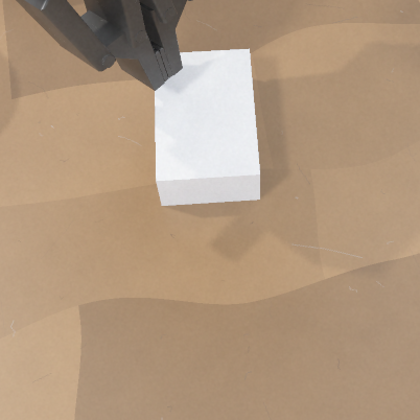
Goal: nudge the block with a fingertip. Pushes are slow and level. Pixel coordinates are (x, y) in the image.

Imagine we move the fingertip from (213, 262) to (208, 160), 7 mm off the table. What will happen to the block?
It slides along with almost no turn.
